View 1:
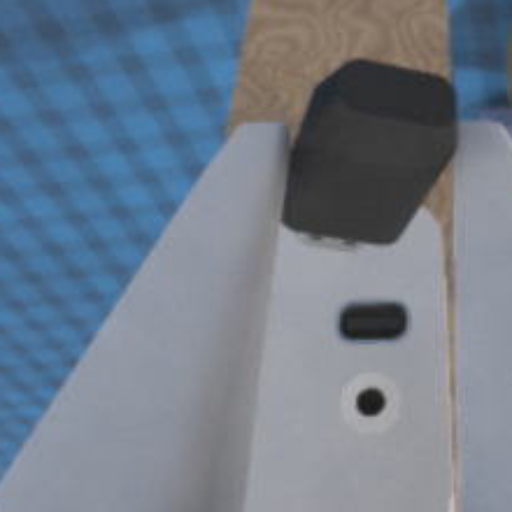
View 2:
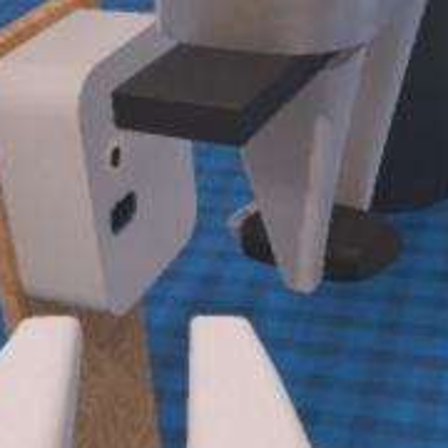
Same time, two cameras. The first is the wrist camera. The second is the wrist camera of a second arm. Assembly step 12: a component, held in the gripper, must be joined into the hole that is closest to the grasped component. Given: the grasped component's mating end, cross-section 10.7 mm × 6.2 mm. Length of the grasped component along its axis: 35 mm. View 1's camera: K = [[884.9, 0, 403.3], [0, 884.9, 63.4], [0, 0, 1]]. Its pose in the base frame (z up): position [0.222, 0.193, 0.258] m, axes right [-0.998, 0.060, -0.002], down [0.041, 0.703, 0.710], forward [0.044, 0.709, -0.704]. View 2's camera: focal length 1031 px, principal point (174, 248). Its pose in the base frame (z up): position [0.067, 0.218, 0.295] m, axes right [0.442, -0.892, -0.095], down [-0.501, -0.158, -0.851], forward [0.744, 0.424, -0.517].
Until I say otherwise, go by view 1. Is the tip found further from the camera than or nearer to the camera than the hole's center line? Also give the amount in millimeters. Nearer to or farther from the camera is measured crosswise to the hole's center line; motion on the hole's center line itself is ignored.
nearer, 0.1 mm

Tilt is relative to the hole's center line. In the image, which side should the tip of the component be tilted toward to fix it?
Right

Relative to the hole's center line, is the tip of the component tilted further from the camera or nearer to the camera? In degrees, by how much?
further, 12°
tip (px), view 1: (330, 229)
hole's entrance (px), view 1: (373, 321)
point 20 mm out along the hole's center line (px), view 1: (361, 253)
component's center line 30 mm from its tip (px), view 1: (386, 117)
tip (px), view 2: (245, 219)
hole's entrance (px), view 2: (123, 212)
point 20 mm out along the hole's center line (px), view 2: (205, 225)
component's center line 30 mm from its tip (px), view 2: (358, 248)
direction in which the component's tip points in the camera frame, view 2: [-0.67, -0.20, 0.71]
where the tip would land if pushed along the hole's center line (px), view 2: (130, 201)
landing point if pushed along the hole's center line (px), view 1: (350, 326)
